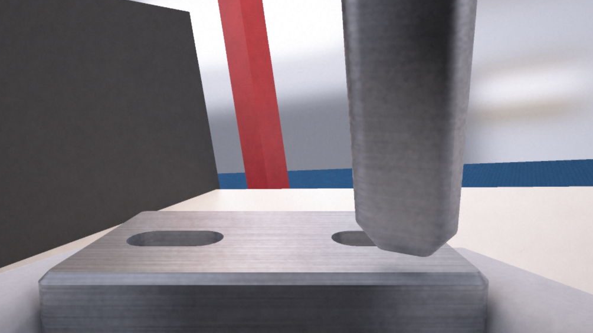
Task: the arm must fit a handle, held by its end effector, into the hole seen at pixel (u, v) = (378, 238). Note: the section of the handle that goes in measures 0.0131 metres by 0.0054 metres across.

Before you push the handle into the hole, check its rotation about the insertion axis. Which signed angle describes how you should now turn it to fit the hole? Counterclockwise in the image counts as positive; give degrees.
+25°
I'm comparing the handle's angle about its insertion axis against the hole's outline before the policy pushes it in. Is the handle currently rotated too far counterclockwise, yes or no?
No.
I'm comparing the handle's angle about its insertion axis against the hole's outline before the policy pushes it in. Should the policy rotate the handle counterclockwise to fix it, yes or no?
Yes.
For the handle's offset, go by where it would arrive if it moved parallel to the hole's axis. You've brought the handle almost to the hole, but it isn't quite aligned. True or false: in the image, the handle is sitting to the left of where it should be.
False
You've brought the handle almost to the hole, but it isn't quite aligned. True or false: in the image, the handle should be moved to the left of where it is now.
True
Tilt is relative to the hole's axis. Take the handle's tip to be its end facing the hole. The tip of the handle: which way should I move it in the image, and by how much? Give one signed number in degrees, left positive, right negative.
2°
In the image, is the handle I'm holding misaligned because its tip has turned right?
Yes
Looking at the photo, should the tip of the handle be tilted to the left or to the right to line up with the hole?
To the left.
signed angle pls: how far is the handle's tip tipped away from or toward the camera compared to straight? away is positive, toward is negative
+21°
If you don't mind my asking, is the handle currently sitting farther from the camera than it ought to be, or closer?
closer
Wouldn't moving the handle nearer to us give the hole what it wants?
No
